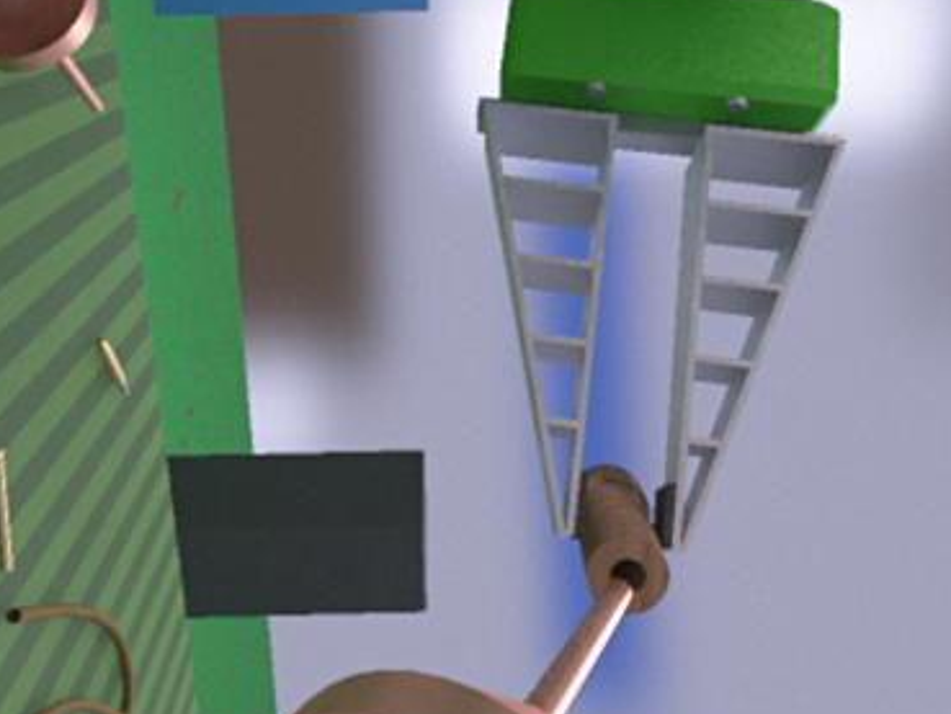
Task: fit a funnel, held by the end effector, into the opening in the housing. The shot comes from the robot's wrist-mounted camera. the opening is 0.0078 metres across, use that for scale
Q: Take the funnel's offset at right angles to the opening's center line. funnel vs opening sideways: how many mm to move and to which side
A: 2.6 mm, right
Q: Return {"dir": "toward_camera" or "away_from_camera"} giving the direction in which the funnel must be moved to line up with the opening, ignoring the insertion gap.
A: {"dir": "toward_camera"}
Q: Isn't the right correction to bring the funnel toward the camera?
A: Yes
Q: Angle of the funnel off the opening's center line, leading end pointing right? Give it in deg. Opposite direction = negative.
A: 23
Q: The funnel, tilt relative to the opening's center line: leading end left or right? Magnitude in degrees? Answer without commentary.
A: 23 degrees right
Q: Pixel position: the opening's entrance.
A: [627, 576]
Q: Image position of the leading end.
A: [619, 591]
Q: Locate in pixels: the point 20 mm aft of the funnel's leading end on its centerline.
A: [588, 638]
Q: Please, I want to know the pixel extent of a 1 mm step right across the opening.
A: 4.8
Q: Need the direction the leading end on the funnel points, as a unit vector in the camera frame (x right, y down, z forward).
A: [0.45, -0.16, 0.88]
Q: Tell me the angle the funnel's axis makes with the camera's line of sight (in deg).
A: 31
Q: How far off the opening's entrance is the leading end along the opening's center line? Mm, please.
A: 3.7 mm
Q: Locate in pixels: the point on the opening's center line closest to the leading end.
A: [630, 583]
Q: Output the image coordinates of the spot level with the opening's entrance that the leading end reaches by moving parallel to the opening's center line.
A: [616, 583]
